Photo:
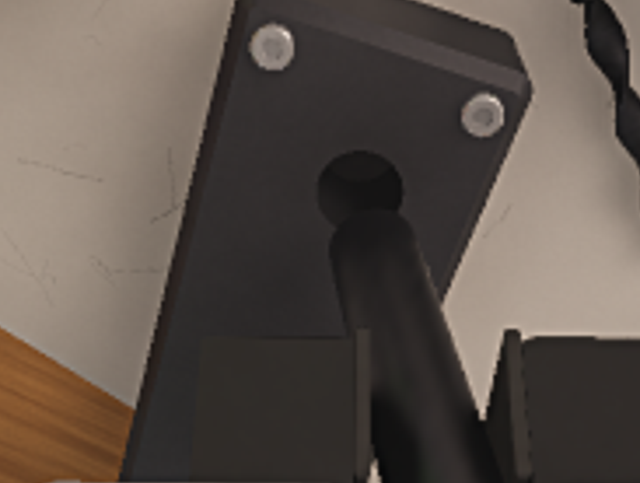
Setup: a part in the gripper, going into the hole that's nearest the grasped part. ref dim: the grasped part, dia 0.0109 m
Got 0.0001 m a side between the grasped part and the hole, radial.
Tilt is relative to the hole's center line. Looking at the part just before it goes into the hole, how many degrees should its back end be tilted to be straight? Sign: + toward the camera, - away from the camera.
+4°
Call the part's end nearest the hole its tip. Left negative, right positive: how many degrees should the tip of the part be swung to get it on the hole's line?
8°
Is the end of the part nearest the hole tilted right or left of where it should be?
left
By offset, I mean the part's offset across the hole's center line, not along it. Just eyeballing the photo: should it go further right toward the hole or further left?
It should go further left.
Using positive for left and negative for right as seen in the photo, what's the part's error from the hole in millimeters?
-1.5 mm
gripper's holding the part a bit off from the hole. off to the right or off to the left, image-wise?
to the right
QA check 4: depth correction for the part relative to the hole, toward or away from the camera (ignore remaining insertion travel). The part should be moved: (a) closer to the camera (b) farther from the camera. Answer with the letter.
a
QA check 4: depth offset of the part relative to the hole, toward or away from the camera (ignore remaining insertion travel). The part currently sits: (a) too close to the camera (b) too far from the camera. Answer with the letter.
b
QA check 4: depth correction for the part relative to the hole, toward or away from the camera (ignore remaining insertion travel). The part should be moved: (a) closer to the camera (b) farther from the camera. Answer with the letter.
a
